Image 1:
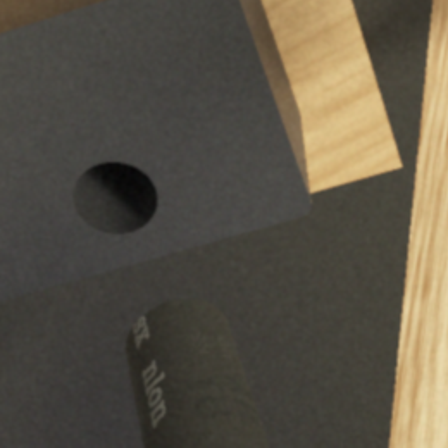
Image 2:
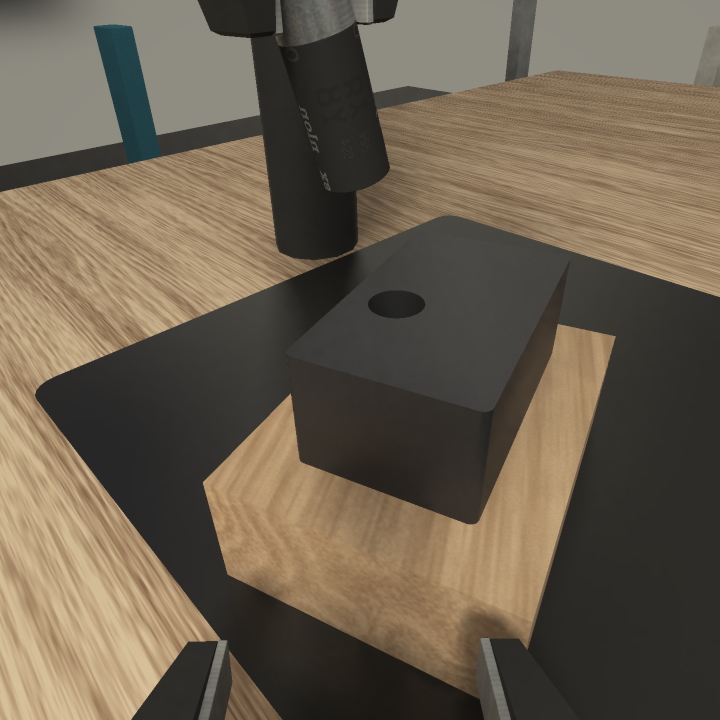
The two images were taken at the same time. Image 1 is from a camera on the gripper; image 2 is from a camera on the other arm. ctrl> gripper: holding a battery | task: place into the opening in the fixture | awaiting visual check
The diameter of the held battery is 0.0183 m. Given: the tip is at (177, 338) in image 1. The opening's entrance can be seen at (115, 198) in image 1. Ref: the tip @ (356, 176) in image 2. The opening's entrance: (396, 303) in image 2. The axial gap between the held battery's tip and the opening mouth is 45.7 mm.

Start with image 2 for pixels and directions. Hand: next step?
Swing the battery's tail end 13° right and 8° away from the camera, pivoting on its tip. Shift the battery 11.2 mm right and 12.5 mm away from the camera. Then guide it straight in.
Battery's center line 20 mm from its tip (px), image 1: (201, 430)
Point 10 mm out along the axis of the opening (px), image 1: (109, 224)
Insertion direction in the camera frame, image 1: [-0.01, -0.39, 0.92]
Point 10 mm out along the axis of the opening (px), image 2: (396, 276)
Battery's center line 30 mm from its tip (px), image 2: (323, 55)
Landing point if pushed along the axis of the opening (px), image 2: (361, 324)
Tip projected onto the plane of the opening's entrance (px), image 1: (191, 195)

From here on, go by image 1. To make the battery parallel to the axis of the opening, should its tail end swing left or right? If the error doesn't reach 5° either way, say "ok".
Left
